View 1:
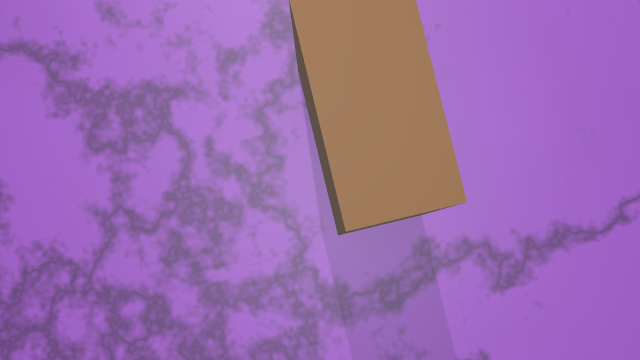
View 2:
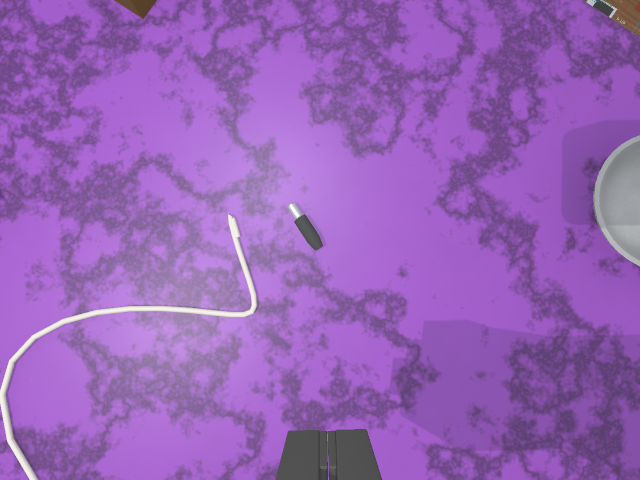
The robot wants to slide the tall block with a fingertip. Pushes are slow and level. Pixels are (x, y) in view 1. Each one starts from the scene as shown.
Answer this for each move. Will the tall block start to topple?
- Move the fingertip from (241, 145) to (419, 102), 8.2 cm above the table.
Yes.
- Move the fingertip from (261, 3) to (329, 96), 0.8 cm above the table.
No.
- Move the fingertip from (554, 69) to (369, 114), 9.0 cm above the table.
Yes.
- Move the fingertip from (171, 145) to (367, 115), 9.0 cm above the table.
Yes.
